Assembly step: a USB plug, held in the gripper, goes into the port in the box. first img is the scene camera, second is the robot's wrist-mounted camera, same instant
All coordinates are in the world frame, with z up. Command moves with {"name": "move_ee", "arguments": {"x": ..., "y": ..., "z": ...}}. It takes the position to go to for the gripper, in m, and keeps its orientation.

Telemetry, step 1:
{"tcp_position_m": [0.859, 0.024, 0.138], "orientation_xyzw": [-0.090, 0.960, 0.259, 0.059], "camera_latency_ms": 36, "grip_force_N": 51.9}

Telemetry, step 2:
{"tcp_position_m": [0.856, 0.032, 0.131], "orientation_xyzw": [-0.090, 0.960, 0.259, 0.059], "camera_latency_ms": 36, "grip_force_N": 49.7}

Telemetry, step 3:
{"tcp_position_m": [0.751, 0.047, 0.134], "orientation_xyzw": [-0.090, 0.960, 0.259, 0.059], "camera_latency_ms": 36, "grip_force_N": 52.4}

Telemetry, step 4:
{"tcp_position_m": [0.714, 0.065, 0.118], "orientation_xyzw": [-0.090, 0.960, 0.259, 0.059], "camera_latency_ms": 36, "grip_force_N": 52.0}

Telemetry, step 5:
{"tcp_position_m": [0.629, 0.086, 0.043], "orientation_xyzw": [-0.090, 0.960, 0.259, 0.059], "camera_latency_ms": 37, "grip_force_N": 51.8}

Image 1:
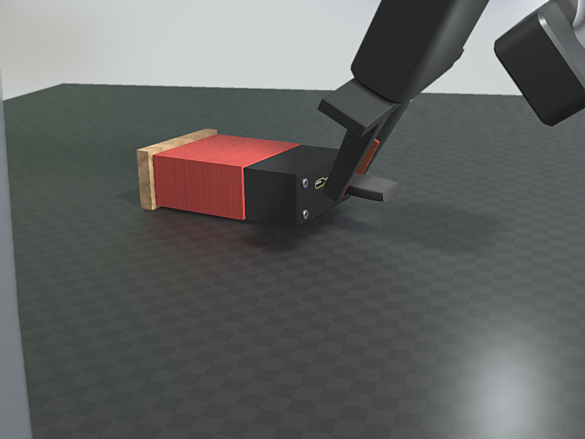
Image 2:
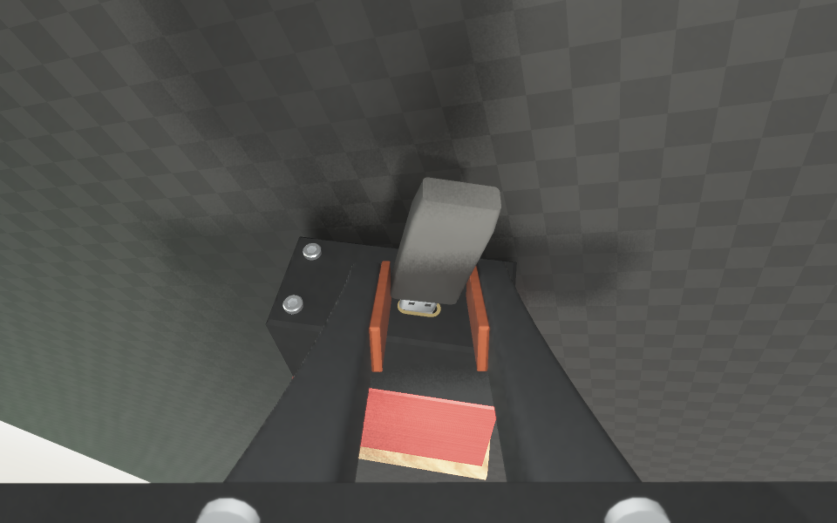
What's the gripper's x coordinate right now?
0.629
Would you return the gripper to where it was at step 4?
{"name": "move_ee", "arguments": {"x": 0.714, "y": 0.065, "z": 0.118}}
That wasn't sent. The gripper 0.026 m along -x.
{"name": "move_ee", "arguments": {"x": 0.603, "y": 0.086, "z": 0.043}}
